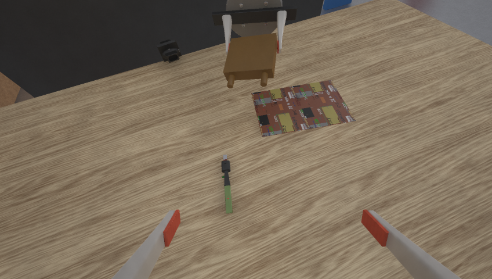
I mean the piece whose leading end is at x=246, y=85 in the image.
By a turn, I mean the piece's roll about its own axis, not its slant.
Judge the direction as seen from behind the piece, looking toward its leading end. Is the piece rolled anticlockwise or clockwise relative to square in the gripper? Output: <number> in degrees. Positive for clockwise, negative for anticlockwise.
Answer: +9
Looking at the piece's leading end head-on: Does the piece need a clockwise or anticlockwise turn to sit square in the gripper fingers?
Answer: Clockwise
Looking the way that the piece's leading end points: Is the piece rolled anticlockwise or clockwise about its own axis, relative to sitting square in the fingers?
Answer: Clockwise
